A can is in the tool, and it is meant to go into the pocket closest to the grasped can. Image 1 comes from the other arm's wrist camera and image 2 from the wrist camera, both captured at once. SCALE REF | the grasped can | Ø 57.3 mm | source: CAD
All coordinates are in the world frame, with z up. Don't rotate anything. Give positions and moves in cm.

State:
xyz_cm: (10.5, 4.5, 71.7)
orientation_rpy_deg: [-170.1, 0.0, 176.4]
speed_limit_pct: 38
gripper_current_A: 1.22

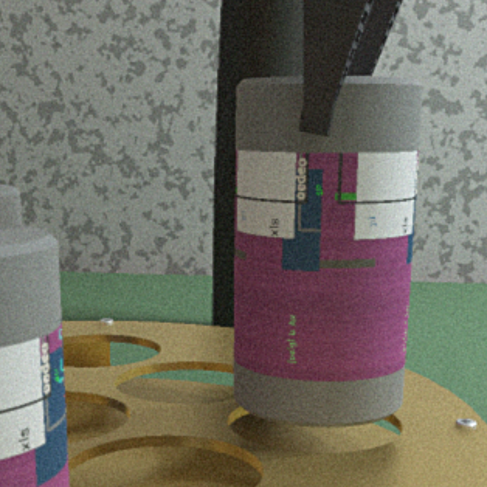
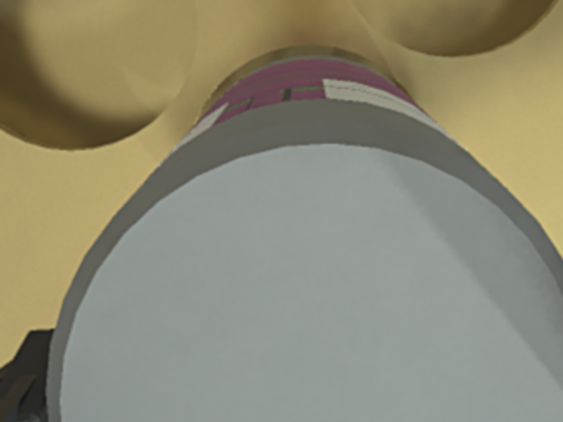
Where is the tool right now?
(10.5, 4.5, 71.7)
